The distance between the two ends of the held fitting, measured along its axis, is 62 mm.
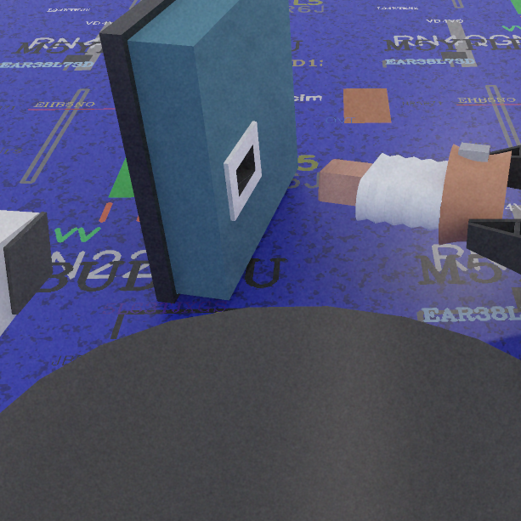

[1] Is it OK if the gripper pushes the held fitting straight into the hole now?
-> No. Roll the held fitting 15 degrees counterclockwise, as seen from its rear end. Then slide it straight in.
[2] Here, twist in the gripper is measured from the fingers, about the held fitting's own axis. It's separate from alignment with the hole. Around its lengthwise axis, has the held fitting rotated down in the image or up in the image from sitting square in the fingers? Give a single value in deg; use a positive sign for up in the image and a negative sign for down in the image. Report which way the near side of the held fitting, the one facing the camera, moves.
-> +15
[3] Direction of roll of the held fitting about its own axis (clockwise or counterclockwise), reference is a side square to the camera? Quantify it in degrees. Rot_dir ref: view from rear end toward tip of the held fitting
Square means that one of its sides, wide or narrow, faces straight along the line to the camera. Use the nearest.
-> Counterclockwise, 17 degrees
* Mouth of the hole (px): (246, 170)
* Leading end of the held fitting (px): (325, 179)
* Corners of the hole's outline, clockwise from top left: (253, 144), (255, 170), (239, 197), (235, 170)
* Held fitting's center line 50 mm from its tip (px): (469, 197)
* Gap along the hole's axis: 28.5 mm
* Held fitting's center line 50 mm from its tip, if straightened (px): (470, 194)
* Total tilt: 2 degrees
